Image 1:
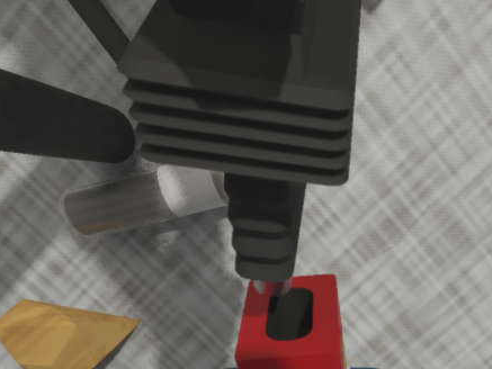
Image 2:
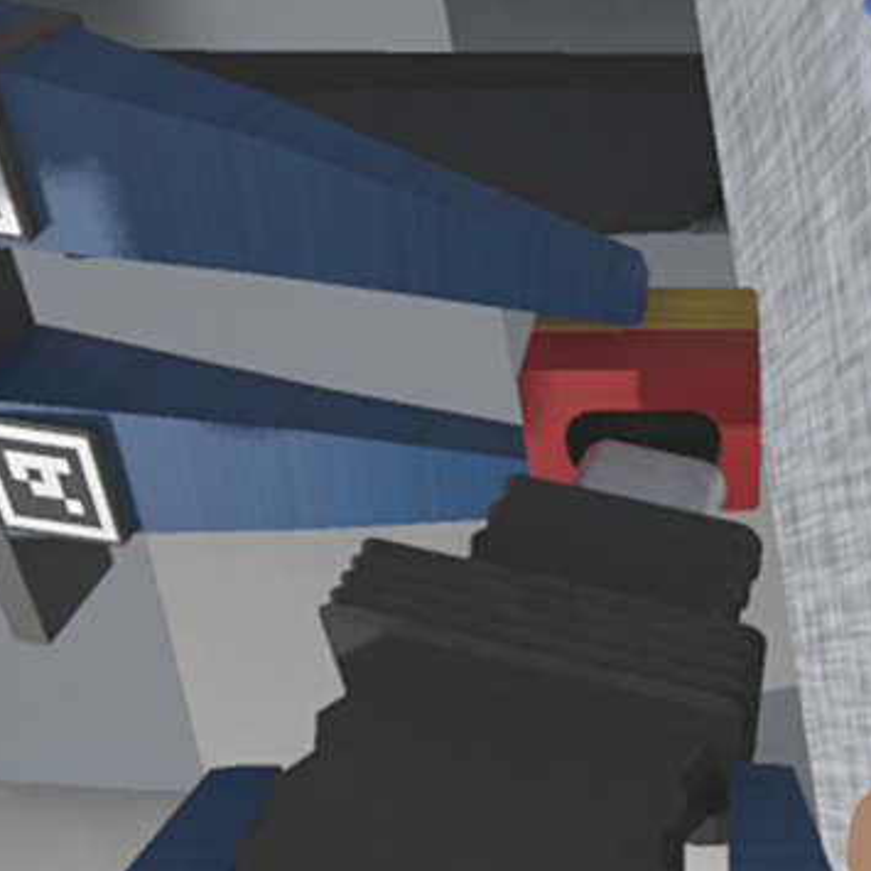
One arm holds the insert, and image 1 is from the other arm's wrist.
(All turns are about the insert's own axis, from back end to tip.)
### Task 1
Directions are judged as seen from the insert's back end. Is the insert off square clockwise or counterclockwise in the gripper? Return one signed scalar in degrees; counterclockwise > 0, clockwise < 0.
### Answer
-4

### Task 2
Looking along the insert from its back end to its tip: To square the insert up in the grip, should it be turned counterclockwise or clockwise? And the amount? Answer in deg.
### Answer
4 degrees counterclockwise

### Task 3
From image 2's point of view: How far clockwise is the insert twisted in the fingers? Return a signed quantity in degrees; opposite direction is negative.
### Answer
4

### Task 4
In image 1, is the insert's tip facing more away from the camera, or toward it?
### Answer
away
